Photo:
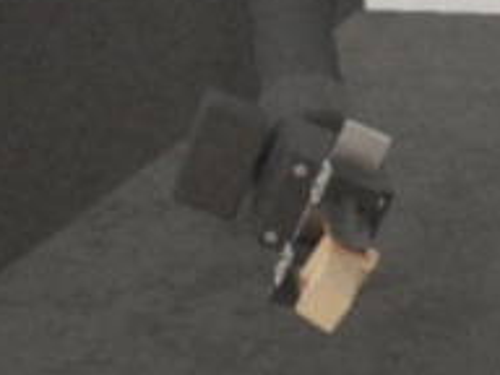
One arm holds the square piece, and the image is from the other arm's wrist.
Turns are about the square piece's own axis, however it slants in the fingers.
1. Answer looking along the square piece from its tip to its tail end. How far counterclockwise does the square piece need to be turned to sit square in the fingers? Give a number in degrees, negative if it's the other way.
7
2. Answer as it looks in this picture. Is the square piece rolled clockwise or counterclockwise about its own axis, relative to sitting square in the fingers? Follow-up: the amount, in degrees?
clockwise, 7°
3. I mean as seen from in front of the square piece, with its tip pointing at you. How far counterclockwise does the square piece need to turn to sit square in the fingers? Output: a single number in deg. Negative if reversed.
7
